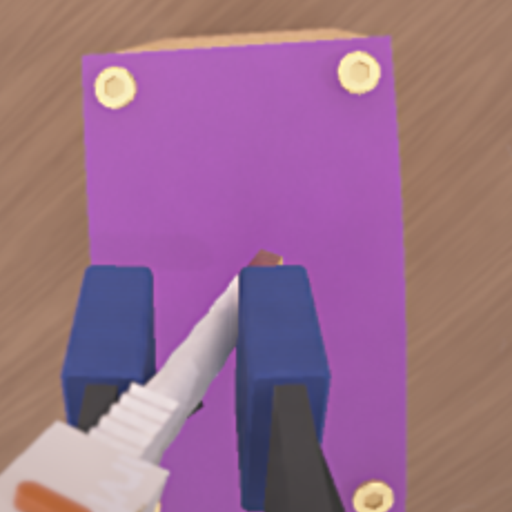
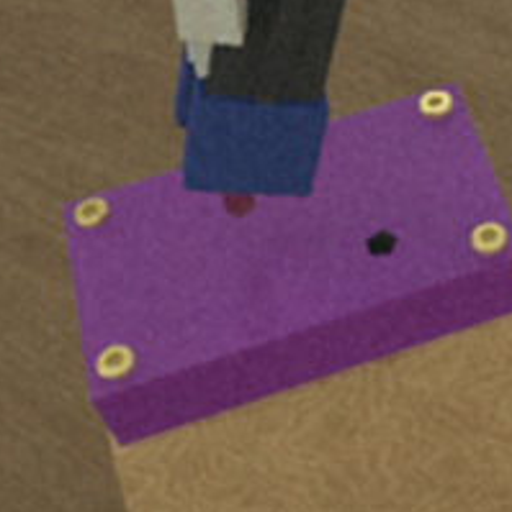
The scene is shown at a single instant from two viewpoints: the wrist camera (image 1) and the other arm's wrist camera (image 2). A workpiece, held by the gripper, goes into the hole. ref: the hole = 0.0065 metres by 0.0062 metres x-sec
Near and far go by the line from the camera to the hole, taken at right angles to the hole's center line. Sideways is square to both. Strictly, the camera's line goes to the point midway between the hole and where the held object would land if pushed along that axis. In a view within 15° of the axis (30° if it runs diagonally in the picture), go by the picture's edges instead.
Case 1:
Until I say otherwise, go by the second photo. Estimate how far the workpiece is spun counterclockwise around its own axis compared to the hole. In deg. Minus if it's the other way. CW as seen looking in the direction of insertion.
-21

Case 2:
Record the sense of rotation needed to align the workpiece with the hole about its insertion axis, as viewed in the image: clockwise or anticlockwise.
anticlockwise

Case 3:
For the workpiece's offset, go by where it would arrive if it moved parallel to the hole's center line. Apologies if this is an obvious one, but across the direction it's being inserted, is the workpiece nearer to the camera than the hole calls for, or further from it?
further

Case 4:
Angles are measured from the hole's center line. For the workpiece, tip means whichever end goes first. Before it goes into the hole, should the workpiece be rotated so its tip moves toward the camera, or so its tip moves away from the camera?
It should be rotated so its tip moves toward the camera.

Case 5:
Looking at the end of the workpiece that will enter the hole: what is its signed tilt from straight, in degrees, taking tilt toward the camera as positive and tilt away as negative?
-14°

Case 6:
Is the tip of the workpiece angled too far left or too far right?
Too far left

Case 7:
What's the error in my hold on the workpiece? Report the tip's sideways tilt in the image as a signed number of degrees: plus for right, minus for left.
-9°
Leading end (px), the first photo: (267, 266)
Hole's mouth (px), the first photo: (183, 400)
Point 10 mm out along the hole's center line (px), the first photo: (175, 422)
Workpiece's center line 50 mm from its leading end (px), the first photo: (135, 444)
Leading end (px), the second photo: (239, 206)
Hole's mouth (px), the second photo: (381, 243)
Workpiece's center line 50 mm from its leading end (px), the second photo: (219, 46)
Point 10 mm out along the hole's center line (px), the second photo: (370, 209)
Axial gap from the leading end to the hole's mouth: 6.4 mm
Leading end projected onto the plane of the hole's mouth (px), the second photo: (249, 227)
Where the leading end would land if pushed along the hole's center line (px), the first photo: (267, 259)

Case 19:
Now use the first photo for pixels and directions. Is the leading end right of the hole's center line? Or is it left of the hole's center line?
Right

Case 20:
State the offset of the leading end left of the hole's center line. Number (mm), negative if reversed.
-13.0
